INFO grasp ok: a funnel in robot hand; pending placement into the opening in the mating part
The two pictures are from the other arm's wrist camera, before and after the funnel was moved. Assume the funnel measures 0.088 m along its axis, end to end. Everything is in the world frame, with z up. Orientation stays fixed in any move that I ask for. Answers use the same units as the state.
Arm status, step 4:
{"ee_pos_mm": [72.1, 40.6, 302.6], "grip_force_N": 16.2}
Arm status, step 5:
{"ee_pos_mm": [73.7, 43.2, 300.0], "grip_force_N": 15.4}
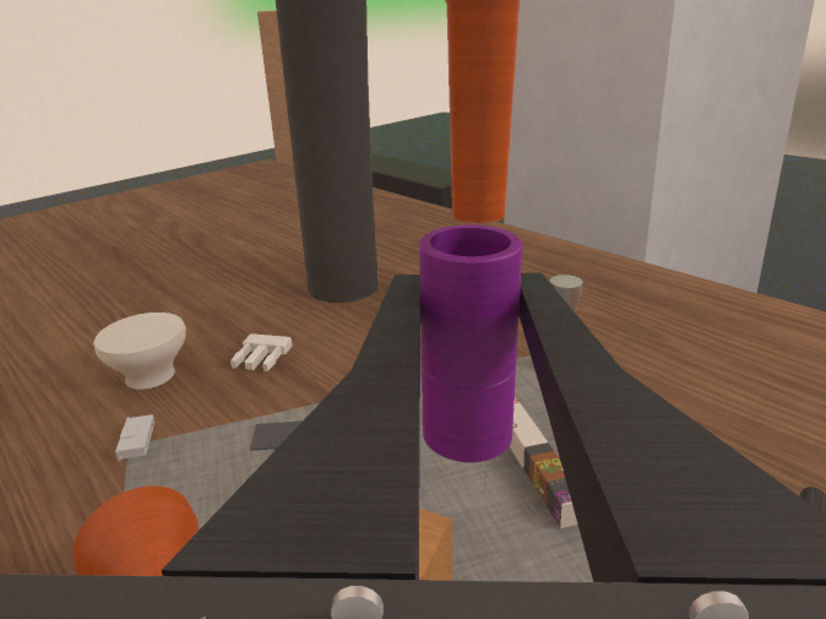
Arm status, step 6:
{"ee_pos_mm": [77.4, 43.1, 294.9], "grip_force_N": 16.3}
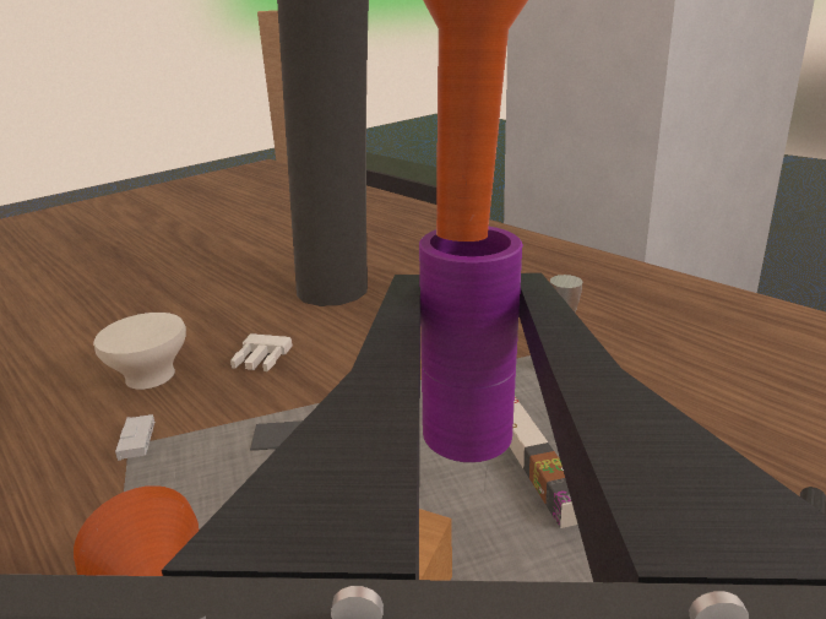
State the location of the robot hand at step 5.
[73.7, 43.2, 300.0]

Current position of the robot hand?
[77.4, 43.1, 294.9]
